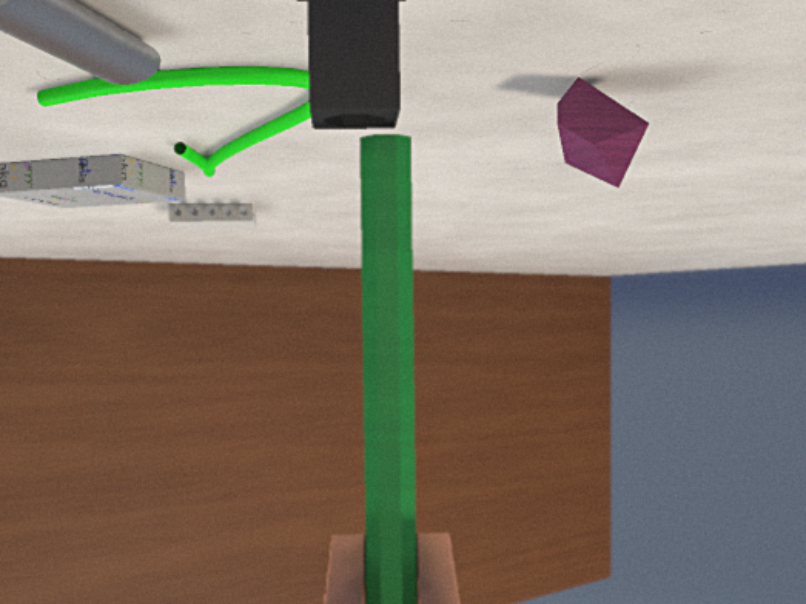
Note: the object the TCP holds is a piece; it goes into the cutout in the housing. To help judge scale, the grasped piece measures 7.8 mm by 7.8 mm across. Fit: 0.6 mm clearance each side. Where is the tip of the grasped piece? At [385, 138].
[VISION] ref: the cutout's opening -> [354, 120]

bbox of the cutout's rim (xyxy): [324, 114, 385, 127]
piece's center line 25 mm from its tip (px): [387, 302]
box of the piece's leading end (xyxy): [359, 133, 411, 143]
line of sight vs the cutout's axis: 78°
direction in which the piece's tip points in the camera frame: [-0.01, -1.00, -0.07]
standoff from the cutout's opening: 2.1 mm
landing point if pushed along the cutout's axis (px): [385, 125]
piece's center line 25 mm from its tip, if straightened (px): [388, 302]

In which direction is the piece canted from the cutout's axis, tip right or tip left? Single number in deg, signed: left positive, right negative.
0

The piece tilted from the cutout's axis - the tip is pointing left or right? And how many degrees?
0°

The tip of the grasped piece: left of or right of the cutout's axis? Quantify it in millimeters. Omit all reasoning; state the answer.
4.6 mm right

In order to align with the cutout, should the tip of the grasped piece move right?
no

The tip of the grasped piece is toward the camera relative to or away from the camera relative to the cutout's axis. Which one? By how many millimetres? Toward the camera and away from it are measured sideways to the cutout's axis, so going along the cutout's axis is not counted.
3.4 mm away

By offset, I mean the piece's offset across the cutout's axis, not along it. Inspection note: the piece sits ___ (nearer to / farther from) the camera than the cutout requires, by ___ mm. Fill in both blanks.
Farther from, 3.4 mm
